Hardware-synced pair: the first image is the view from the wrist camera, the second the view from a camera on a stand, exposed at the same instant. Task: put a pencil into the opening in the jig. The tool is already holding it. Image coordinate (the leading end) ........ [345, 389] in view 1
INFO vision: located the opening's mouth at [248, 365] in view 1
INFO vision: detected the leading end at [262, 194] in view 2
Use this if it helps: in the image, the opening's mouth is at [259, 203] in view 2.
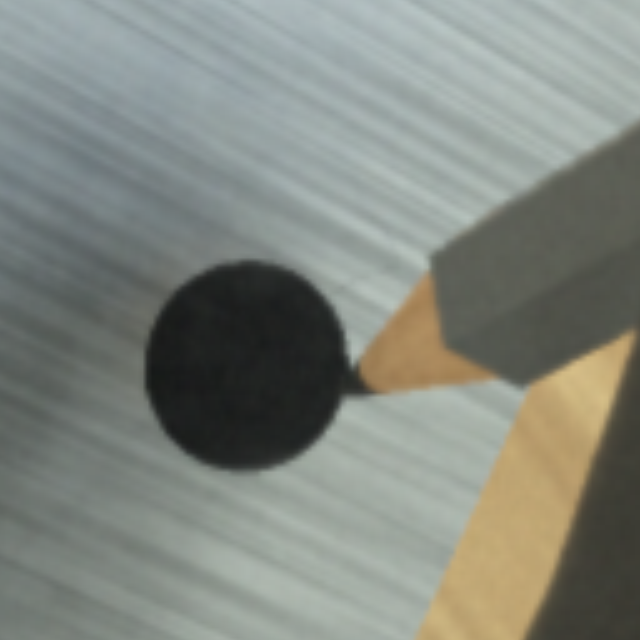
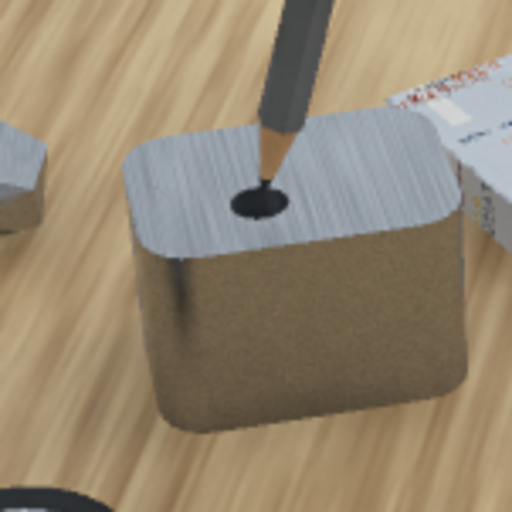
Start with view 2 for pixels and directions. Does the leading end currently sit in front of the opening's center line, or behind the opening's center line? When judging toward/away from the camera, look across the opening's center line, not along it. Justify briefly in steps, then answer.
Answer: View 2: leading end at [262, 194], opening at [259, 203]
View 1: leading end at [345, 389], opening at [248, 365]
Let g be the gap along the axis, d the offset away from view 2's camera, and s the offset to the right in view 2
s ≈ 0.9 mm
In view 2 it looks 1.8 mm out along the axis: 0.84 g + 0.55 d = 1.8
In view 1 it looks 5.4 mm out along the axis: 0.34 g - 0.73 d + 0.59 s = 5.4
Solving: g = 5.0 mm, d = -4.3 mm
Answer: in front
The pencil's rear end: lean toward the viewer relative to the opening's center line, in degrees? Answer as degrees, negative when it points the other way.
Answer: -1
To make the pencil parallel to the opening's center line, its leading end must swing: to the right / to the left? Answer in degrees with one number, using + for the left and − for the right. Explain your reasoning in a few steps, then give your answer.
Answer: Leading end at [262, 194]
30 mm back along its center line: [292, 71]
If it were straight, that would be at [251, 71]
The difference has a component of 40.7 px to the right
At about 4.88 px/mm, that's 40.7 / 4.88 = 8.3 mm
Its rear end leans asin(8.3 / 30) = 16° that way, so its leading end points to the left
Answer: -16
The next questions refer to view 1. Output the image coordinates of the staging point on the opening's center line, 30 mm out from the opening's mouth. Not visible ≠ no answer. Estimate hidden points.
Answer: [455, 343]
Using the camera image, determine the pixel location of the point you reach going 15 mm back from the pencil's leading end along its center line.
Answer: [478, 314]
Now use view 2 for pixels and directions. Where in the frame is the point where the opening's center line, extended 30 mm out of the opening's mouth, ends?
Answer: [248, 81]
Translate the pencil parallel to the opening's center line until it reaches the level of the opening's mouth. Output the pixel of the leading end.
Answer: [264, 213]
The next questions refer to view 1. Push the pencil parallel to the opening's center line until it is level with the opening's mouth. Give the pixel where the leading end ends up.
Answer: [314, 392]
